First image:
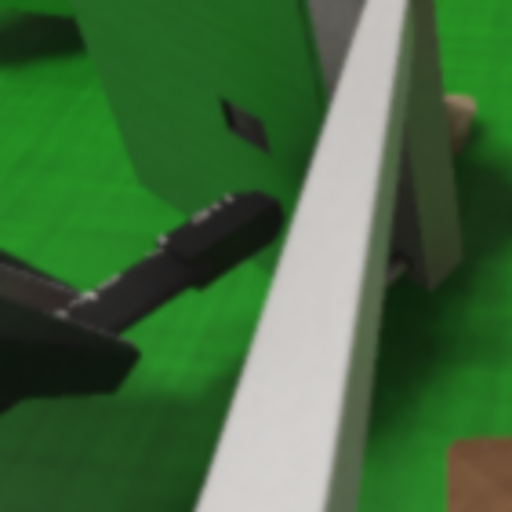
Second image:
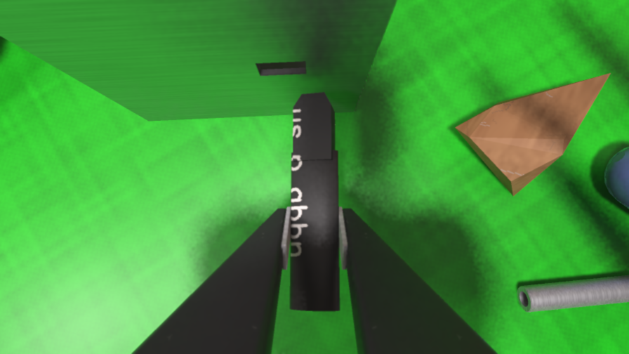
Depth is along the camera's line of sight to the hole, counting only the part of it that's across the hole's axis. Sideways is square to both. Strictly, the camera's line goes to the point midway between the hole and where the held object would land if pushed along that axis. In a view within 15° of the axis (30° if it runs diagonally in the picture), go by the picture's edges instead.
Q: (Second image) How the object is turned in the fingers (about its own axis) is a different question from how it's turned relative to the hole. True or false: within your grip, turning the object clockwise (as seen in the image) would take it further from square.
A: False
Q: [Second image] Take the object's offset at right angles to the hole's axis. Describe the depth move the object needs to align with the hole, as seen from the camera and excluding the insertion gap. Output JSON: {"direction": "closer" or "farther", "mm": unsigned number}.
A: {"direction": "closer", "mm": 11.8}
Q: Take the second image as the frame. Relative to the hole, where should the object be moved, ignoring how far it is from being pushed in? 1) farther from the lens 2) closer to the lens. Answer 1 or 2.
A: 2
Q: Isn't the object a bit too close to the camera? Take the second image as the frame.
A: No
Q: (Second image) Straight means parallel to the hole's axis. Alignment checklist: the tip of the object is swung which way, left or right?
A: right
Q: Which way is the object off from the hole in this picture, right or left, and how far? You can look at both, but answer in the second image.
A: Right, 8.6 mm
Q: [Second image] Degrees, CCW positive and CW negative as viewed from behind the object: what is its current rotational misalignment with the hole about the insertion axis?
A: 12°
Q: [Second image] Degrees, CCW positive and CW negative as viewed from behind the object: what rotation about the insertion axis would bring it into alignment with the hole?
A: -12°
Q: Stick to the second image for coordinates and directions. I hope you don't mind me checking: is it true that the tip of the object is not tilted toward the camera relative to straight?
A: Yes
